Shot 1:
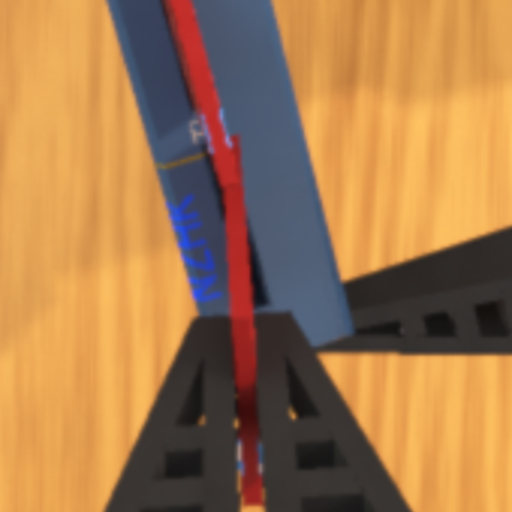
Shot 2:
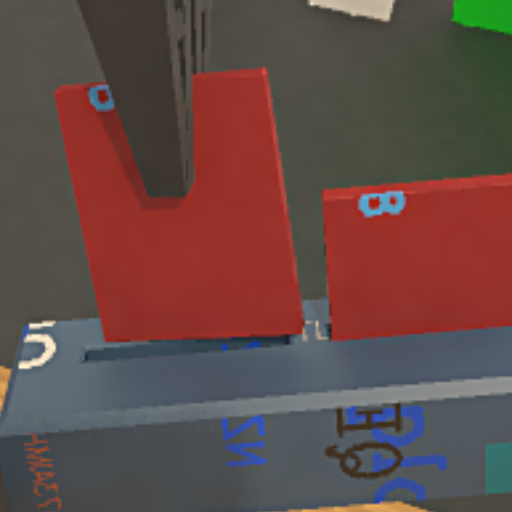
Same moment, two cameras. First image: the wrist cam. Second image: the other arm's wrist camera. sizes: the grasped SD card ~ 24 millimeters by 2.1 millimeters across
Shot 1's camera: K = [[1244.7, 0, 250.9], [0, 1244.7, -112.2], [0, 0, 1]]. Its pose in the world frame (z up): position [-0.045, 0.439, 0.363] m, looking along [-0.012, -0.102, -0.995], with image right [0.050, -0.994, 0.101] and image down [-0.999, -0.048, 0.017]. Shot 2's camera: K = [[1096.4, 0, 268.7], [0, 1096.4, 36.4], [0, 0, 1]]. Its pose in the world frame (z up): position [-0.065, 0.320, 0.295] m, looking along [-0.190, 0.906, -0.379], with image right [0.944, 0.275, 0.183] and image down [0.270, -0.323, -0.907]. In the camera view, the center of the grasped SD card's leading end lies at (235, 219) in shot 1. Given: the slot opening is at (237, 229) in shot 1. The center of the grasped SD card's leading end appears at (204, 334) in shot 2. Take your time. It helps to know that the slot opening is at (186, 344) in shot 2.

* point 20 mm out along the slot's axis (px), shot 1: (269, 325)
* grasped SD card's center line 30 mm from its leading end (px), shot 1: (246, 400)
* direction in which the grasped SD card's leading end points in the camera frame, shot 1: [-0.05, -0.35, 0.93]
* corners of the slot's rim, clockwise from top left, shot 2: (85, 346), (288, 329), (289, 342), (83, 360)
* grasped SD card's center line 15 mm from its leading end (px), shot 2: (183, 219)
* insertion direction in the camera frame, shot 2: [0.08, 0.91, 0.41]
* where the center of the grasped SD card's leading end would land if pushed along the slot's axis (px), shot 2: (205, 343)
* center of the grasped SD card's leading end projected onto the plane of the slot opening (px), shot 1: (233, 213)
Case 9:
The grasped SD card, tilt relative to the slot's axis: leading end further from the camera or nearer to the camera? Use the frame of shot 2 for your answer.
nearer
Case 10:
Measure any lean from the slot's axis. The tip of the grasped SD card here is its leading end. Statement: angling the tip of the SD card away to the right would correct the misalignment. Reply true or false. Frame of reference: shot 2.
false
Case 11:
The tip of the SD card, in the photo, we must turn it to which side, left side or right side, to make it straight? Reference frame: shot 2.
left
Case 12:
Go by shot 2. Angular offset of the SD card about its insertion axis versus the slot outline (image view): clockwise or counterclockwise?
clockwise
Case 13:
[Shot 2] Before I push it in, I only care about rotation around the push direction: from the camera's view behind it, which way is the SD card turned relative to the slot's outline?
Clockwise
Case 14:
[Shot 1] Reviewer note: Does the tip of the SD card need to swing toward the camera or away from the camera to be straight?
The tip needs to swing 3° away from the camera.
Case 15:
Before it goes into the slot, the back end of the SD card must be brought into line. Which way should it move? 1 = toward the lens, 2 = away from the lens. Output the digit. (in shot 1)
1
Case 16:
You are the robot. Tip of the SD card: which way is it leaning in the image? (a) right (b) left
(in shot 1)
a
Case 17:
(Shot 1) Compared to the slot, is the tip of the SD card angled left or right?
Right.
